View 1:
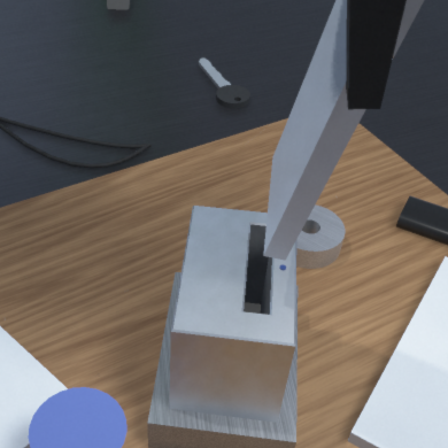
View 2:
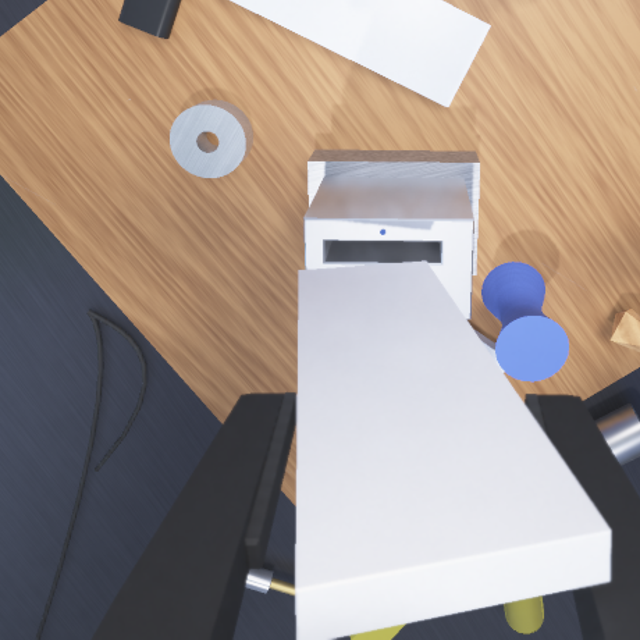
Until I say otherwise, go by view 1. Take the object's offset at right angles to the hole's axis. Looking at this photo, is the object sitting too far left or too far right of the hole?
It's sitting too far right.
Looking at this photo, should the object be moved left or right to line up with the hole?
It should be moved left.
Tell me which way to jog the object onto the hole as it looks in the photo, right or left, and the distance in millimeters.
Left, 2.7 millimeters
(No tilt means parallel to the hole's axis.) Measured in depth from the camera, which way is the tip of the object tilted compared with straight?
Away from the camera
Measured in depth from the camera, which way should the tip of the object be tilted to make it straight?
Toward the camera
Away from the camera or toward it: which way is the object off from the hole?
away
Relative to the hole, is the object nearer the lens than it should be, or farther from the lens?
Farther
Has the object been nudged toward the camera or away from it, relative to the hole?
Away from it
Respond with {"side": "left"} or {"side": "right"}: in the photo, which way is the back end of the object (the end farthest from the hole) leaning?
{"side": "right"}
